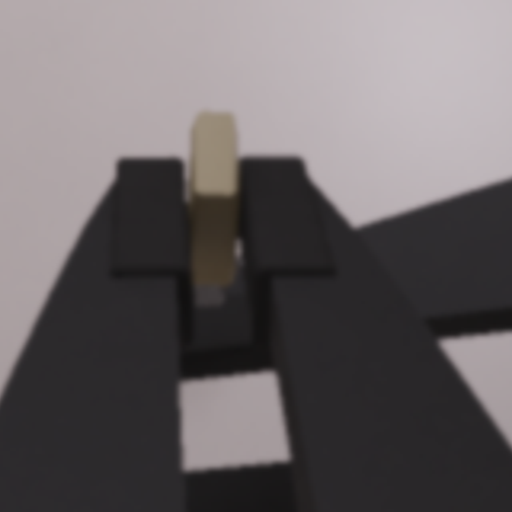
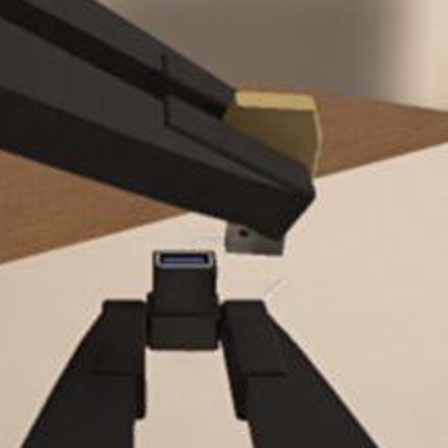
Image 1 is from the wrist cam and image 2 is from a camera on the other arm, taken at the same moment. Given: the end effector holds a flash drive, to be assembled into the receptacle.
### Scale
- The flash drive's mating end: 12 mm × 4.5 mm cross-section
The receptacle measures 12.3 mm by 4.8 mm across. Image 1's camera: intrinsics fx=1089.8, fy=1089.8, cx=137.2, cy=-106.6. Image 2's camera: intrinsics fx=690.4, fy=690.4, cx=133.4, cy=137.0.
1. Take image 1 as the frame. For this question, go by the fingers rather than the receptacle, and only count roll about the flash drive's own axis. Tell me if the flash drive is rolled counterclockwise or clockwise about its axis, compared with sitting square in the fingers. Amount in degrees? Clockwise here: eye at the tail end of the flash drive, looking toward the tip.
Clockwise, 3°

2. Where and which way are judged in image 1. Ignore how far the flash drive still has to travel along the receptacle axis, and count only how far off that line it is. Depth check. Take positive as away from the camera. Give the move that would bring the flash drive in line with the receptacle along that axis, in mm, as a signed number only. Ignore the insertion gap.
-9

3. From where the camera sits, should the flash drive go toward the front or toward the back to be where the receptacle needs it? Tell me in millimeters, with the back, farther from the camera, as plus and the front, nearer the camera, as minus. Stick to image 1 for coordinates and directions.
-9 mm

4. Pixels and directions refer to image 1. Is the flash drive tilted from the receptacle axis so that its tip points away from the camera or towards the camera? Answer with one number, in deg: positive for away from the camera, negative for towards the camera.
-1

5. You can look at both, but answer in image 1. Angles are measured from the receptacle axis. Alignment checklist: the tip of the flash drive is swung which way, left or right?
left

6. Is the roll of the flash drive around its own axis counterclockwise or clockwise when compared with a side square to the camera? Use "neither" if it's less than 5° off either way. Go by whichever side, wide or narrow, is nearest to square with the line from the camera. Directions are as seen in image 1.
neither

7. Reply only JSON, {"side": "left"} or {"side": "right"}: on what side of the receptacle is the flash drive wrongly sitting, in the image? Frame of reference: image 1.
{"side": "right"}

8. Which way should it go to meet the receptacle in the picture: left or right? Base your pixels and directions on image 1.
Left

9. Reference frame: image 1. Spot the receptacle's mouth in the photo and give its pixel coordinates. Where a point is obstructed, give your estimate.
(110, 392)

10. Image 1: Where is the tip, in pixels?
(207, 272)

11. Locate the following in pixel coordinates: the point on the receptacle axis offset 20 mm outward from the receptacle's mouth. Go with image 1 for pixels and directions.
(93, 342)

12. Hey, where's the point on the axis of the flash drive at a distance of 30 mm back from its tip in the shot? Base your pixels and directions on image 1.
(214, 170)

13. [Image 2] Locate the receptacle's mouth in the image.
(184, 259)

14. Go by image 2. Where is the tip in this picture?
(253, 248)

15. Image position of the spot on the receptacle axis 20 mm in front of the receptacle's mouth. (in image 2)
(186, 186)

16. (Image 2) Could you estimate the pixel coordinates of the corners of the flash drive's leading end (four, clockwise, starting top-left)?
(223, 240), (280, 244), (283, 257), (224, 253)

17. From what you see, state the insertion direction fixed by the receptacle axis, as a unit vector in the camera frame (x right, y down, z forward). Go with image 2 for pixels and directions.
[0.01, 0.91, 0.41]

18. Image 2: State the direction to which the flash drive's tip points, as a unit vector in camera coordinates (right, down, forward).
[-0.03, 0.86, 0.50]

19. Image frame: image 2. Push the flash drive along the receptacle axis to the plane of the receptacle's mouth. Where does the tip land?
(248, 306)

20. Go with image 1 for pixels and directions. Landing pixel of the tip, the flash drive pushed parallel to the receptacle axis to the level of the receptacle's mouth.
(214, 311)
